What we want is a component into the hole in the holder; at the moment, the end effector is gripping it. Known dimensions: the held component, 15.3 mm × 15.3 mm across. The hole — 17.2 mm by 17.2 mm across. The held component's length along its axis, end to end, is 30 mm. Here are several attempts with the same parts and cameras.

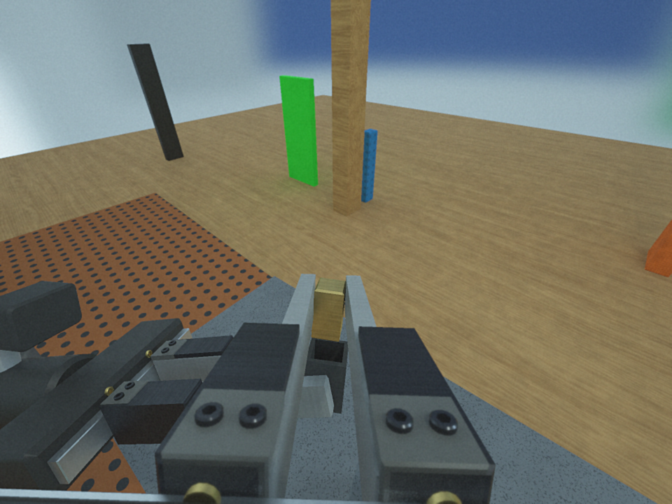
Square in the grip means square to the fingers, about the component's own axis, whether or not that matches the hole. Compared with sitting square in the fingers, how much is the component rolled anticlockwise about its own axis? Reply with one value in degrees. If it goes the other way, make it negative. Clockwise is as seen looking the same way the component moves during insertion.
-8

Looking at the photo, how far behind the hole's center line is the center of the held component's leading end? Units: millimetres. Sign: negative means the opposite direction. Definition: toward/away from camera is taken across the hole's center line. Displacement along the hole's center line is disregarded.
3.4

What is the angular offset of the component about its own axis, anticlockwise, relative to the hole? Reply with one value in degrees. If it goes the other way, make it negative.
-2

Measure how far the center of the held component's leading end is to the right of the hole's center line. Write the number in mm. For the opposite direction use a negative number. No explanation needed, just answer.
-1.3
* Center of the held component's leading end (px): (327, 332)
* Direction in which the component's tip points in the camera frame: [-0.08, 0.93, 0.36]

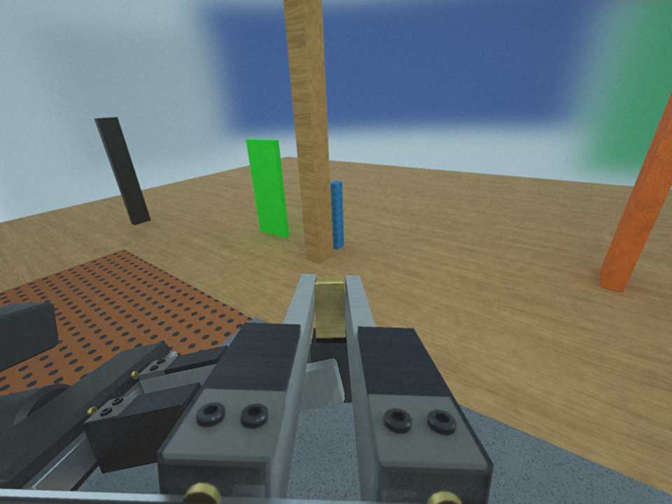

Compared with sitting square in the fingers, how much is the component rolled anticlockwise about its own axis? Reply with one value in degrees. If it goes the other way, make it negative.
0

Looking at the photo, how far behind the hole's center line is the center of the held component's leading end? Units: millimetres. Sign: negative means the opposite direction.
-2.9

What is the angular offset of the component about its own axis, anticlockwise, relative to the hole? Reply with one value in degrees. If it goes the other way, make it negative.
0

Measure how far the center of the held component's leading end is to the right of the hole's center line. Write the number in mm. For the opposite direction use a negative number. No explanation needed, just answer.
-0.7
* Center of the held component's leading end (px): (331, 333)
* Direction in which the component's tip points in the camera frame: [0.03, 0.99, 0.10]

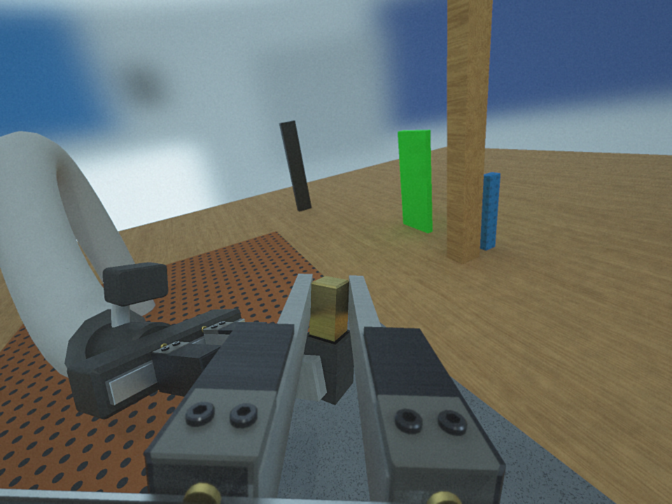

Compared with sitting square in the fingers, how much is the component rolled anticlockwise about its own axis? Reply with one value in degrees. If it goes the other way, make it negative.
-28

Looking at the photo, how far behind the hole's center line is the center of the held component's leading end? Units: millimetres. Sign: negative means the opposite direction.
-0.3

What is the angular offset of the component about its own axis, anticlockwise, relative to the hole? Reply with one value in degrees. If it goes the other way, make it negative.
0

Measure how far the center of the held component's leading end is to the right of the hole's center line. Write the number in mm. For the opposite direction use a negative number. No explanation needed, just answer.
-0.2
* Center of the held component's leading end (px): (328, 333)
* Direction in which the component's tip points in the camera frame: [-0.03, 0.98, 0.19]

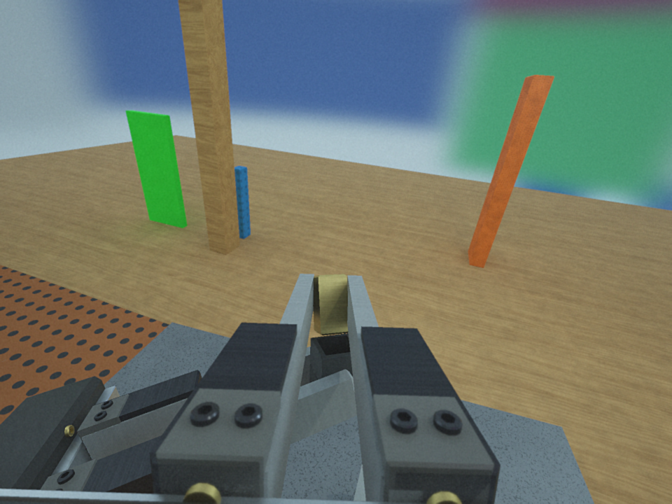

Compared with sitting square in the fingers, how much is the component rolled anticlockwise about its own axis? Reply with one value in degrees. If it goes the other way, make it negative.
16

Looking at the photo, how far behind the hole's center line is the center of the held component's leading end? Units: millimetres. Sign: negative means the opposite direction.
4.6

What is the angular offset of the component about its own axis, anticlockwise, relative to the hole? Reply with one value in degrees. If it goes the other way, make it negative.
-2

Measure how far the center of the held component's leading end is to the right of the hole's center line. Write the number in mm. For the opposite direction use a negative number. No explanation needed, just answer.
-3.0
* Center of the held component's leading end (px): (331, 332)
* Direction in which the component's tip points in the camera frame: [0.05, 0.99, -0.11]

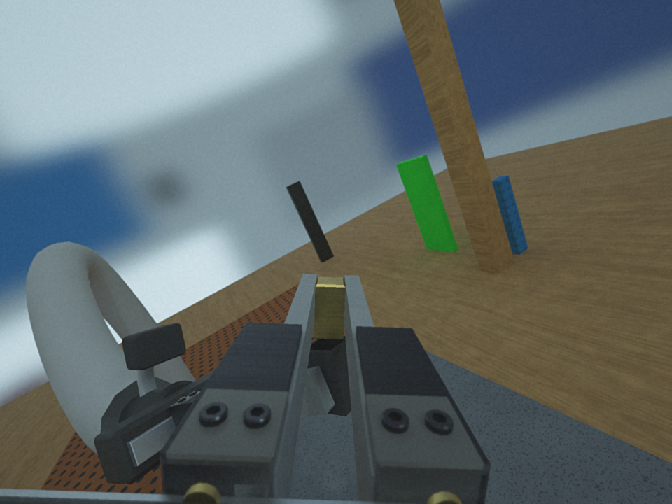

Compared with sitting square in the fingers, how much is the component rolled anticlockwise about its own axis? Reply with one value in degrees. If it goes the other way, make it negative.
0

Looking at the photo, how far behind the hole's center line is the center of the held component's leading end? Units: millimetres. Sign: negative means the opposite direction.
2.9

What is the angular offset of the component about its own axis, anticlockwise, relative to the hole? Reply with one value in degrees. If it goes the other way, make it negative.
31

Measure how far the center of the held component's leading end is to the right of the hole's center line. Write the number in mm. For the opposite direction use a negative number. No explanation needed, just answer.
2.4
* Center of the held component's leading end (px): (328, 333)
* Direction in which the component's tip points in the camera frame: [-0.03, 0.98, 0.19]

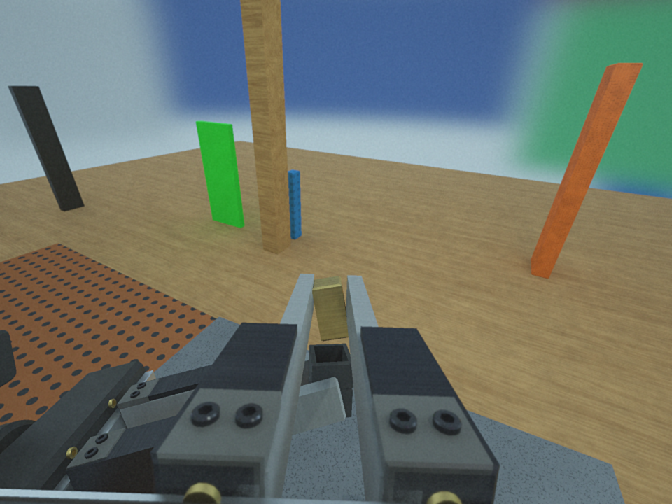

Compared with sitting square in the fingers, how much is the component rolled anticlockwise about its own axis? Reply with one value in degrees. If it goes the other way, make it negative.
0

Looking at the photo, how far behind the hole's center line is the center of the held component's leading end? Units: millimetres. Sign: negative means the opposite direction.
-0.4

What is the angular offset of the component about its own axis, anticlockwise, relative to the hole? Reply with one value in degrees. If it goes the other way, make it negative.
-9

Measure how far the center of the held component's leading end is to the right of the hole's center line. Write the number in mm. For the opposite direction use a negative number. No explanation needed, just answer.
2.5
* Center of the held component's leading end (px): (335, 333)
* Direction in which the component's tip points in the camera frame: [0.16, 0.96, 0.21]

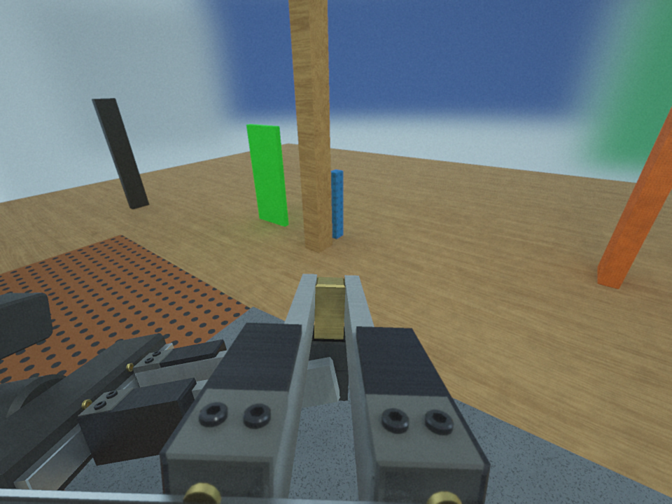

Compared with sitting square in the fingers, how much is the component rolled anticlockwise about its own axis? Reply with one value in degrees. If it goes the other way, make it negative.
0

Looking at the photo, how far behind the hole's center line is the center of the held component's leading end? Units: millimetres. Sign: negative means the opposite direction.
0.0

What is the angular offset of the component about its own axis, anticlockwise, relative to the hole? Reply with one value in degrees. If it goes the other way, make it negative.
0

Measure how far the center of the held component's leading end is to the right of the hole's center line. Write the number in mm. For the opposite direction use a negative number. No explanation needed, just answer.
0.0
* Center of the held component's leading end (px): (328, 333)
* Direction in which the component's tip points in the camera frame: [-0.03, 0.98, 0.19]

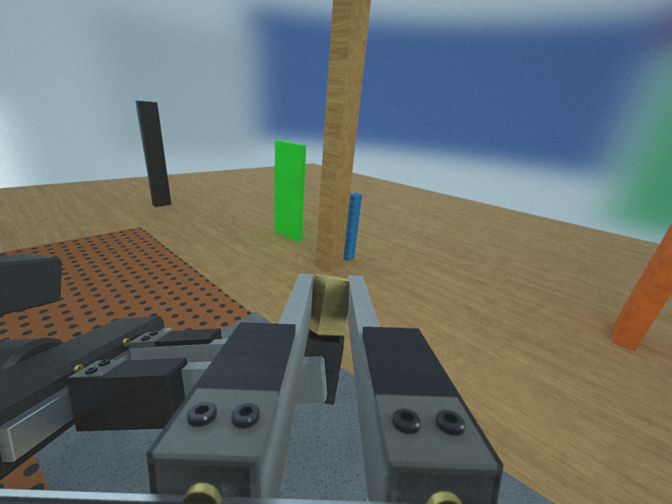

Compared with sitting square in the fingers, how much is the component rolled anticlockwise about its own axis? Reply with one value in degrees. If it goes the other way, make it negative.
27

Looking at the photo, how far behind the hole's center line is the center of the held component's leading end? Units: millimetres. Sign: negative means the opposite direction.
-4.5

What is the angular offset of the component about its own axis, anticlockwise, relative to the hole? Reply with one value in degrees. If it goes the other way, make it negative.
29

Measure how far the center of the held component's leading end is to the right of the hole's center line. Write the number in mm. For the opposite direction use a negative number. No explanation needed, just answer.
0.0
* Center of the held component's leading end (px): (324, 332)
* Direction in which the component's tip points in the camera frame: [-0.16, 0.99, -0.05]
